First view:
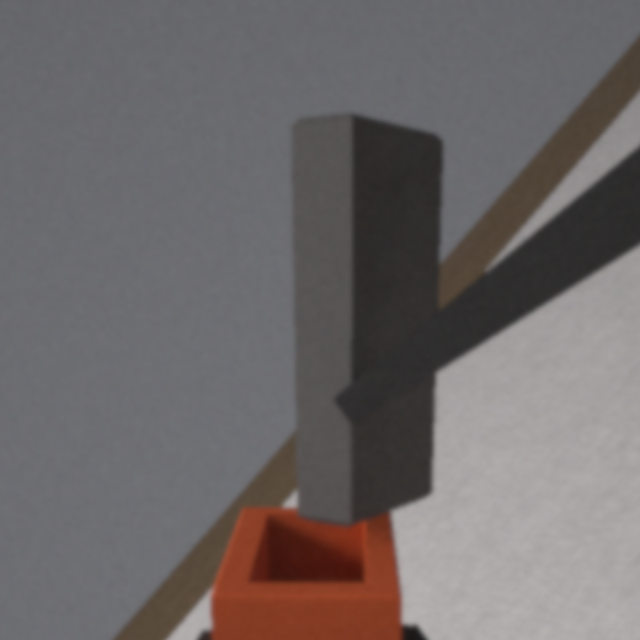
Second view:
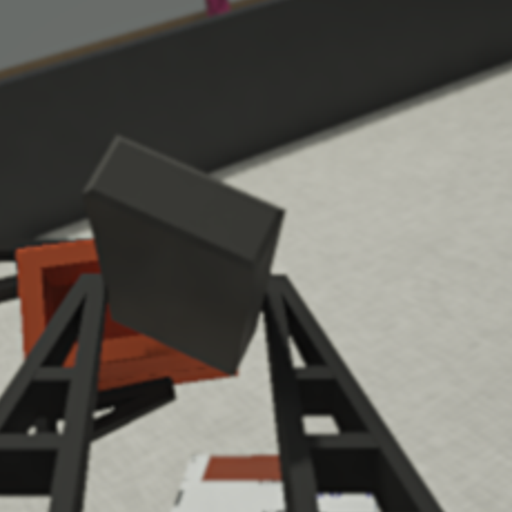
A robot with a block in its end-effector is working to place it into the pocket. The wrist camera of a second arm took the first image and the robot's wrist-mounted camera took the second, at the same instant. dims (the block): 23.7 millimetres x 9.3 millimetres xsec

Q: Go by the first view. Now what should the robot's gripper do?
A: Tilt the block's tail end 3 deg nearer to the camera, pivoting on its tip. Roll it 33 deg anticlockwise, as seen from its tail end. Shift the block 8 mm to the left and 10 mm nearer to the camera. Then push it straight in.
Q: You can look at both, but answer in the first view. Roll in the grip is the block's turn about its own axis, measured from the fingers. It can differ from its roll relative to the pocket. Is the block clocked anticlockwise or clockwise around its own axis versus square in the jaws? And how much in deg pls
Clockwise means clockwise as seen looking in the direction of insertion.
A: 26 deg clockwise
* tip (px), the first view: (368, 508)
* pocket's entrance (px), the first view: (312, 545)
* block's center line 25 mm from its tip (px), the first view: (369, 339)
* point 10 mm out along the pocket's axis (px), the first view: (311, 477)
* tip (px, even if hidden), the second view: (184, 327)
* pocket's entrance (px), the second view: (125, 295)
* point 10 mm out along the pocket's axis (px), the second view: (118, 277)
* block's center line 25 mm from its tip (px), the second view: (184, 277)
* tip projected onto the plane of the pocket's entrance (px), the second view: (185, 331)
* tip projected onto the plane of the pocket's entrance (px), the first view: (367, 524)
